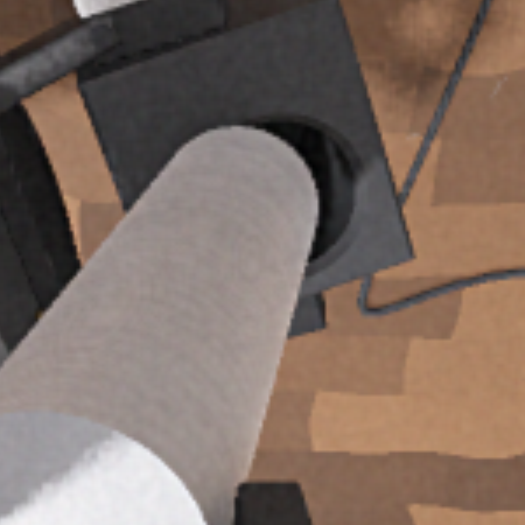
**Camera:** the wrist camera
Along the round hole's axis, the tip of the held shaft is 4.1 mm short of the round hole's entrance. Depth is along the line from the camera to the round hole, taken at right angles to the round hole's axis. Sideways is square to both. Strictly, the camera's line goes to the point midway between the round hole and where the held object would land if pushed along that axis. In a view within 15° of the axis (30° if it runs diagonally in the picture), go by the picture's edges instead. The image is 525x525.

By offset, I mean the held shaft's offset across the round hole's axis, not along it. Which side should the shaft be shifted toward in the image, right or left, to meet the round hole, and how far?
Right, 7.8 mm

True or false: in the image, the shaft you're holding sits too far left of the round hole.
True

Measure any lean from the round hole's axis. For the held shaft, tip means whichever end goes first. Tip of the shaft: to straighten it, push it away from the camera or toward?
Toward

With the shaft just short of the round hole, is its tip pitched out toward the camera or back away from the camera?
Back away from the camera

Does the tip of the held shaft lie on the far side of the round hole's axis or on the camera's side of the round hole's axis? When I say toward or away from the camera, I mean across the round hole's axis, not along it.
camera's side
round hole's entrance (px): [280, 200]
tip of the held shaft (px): [238, 205]
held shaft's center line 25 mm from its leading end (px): [219, 242]
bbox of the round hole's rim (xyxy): [201, 123, 357, 274]
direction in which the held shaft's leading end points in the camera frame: [0.24, -0.29, 0.93]
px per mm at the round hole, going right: 5.2
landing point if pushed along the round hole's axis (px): [235, 198]
